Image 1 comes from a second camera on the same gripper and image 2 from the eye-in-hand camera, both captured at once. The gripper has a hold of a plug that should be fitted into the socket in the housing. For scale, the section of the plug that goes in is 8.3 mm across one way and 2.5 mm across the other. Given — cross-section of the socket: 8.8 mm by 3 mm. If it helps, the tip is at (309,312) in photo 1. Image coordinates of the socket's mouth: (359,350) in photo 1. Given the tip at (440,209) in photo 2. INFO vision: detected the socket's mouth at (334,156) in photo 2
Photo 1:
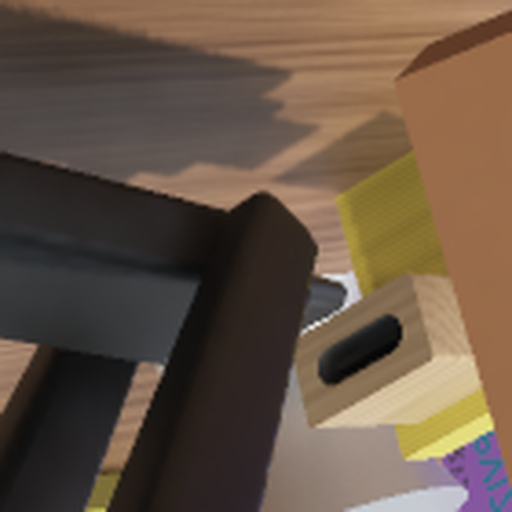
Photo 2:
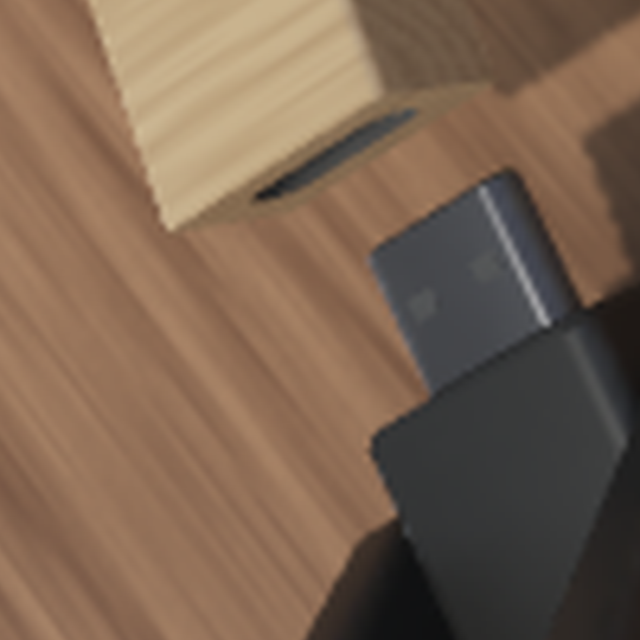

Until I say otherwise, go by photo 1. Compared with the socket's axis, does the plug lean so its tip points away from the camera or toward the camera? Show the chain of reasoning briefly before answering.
If it were straight, the plug would be seen about 40° from end-on
It's seen about 43° from end-on
Its tail end leans 43 - 40 = 3° away from the camera, so its tip points toward the camera
So: toward
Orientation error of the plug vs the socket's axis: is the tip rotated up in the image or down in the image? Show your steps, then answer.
Tip at (309,312)
30 mm back along its center line: (8,249)
If it were straight, that would be at (14,301)
The difference has a component of 52.8 px up in the image
At about 16.03 px/mm, that's 52.8 / 16.03 = 3.3 mm
Its tail end leans asin(3.3 / 30) = 6° that way, so its tip points down in the image
So: down
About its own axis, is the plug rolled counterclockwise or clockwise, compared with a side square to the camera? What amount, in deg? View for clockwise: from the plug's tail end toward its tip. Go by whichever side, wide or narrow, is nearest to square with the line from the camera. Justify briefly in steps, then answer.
Across its tip, its midline runs from (307,297) to (311,328)
Square to the camera, that would run from (313,296) to (305,329)
So it's rolled about 31° counterclockwise
So: counterclockwise, 31°
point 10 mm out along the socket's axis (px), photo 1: (276,349)
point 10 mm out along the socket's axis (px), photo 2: (413,376)
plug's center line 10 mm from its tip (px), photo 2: (540,420)
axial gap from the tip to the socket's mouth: 3.5 mm
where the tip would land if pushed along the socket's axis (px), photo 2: (412,134)
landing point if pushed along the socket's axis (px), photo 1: (337,313)
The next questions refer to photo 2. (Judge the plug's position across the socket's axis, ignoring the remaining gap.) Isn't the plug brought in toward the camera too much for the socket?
No
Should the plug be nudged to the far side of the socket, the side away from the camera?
No
